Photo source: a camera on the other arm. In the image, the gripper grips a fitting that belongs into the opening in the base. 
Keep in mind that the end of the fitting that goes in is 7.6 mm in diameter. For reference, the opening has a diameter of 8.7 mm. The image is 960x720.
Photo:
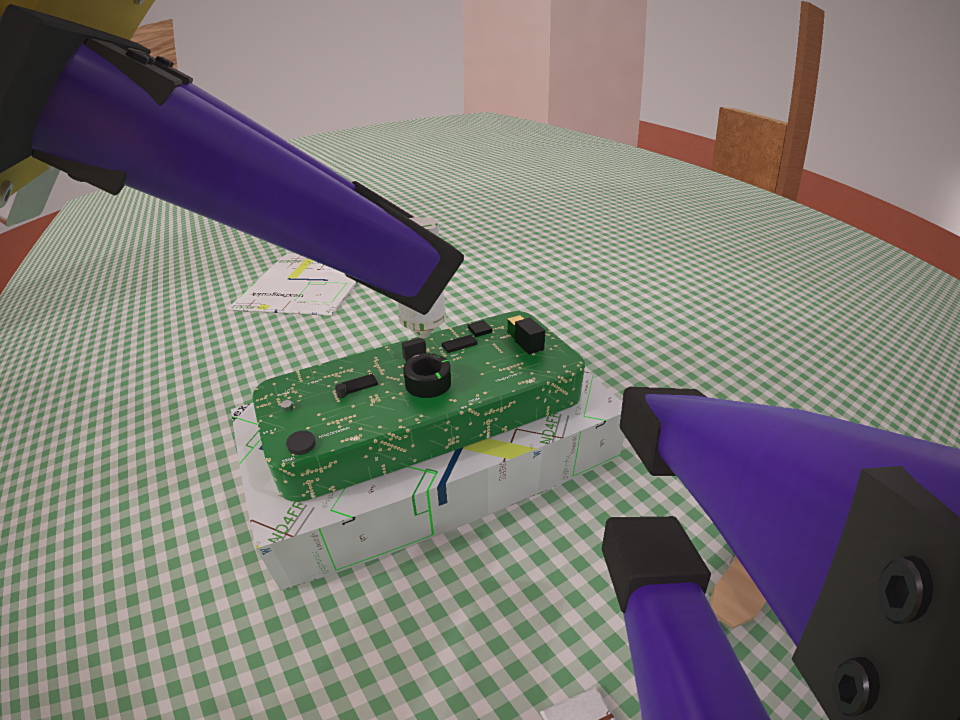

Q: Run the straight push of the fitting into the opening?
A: Yes. It's lined up and straight, so slide it straight in.
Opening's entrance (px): (426, 365)
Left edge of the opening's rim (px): (411, 367)
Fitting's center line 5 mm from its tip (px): (422, 319)
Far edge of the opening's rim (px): (425, 357)
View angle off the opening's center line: 55°
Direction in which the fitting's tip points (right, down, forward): [0.00, 0.82, 0.57]
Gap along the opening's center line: 10.6 mm
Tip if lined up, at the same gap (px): (424, 334)
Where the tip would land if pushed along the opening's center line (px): (426, 366)
